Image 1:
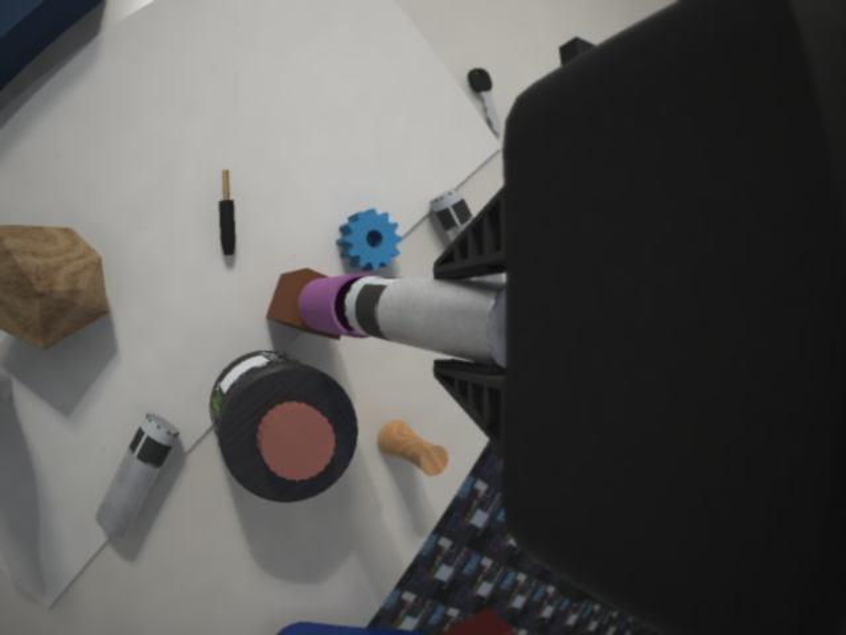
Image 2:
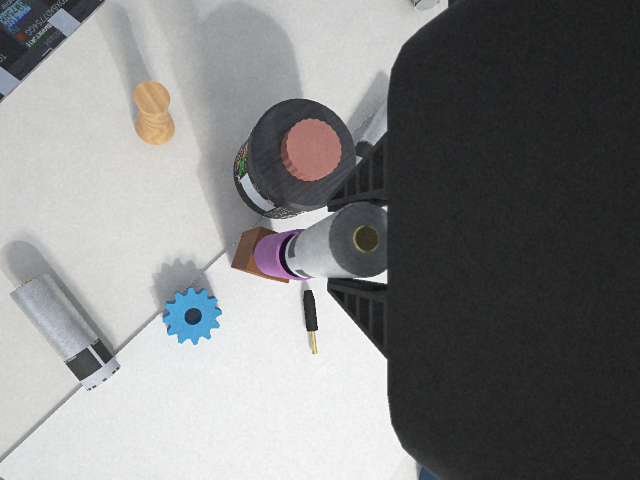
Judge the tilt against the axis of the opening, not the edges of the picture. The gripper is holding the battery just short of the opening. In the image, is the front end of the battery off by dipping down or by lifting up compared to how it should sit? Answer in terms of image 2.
down
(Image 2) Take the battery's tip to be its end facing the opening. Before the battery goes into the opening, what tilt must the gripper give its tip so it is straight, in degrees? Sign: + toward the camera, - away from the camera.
+7°
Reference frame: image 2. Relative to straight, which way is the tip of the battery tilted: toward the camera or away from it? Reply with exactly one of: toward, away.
away
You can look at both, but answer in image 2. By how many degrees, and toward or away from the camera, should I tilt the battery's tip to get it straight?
7 degrees, toward the camera.
